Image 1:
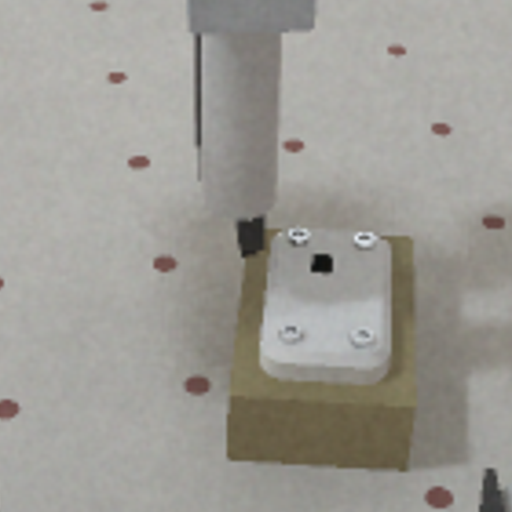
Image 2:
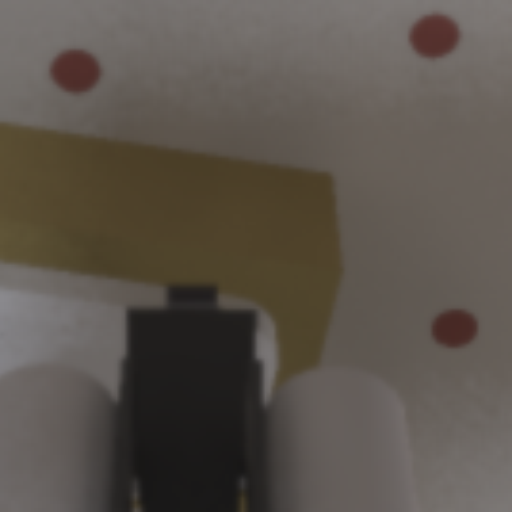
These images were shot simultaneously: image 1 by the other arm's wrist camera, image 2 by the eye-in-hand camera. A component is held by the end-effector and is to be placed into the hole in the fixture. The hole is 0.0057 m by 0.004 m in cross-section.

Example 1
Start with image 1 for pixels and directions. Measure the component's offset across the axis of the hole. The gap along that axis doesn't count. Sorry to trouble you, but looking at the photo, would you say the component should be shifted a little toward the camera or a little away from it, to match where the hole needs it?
toward

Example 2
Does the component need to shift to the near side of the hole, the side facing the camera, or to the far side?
near

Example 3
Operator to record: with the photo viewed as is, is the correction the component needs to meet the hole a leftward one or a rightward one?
Rightward

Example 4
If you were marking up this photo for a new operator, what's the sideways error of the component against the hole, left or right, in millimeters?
Left, 14.6 mm

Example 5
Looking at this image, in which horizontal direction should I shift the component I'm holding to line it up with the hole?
To the right.

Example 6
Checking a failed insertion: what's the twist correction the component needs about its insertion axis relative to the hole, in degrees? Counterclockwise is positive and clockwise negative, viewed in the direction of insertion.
-9°
